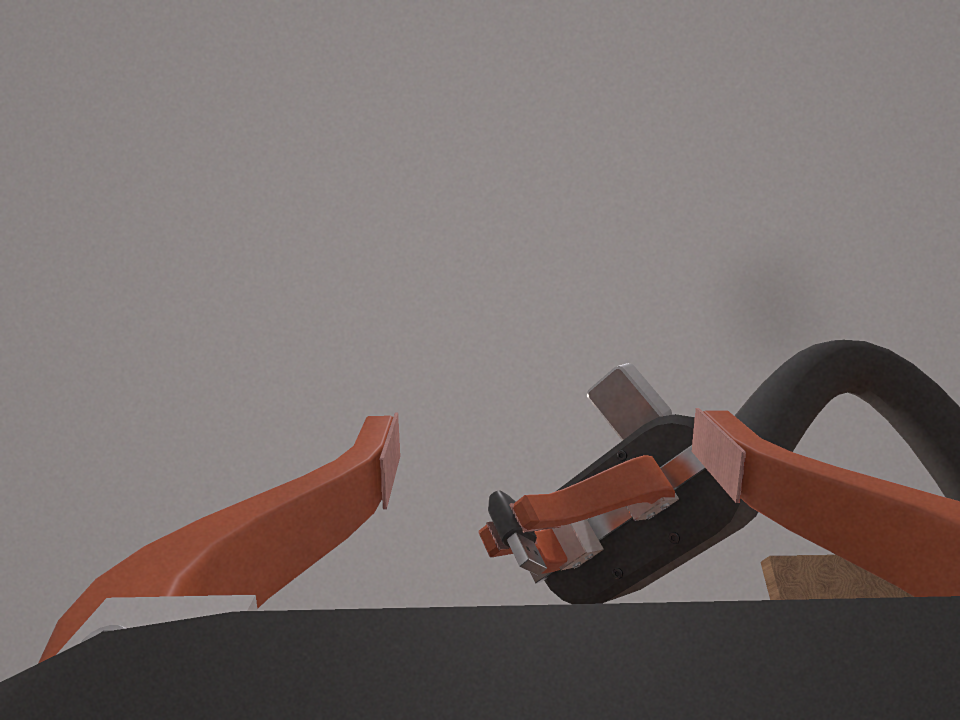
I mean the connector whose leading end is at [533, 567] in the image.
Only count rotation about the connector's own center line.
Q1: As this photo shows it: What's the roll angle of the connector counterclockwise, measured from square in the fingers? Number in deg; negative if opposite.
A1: -11
